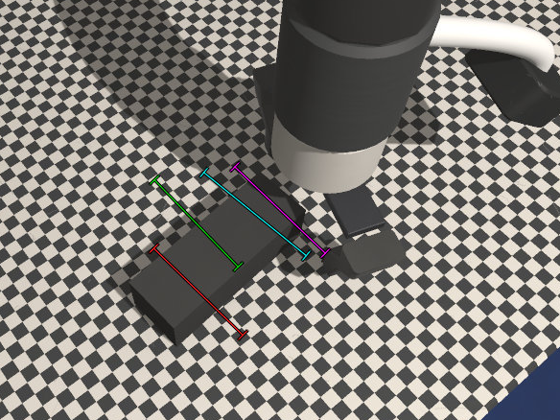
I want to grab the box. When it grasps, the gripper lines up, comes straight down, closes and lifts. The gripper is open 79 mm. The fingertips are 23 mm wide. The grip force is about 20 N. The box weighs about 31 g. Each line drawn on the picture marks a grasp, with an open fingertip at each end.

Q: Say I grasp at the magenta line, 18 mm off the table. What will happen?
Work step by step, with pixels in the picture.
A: Open fingertips: (234, 166) and (325, 253)
Way in: clear.
The fingers overlap it by 14 mm from their tips.
Width at the pads: 37 mm
Once gripped, the pads press on it head-on.
Weight: about 31 g
Center of mass: (219, 257), 47 mm horizontally from the middle of where it's gripped
The pads can hold that.
Answer: It's held firmly, and lifts cleanly.
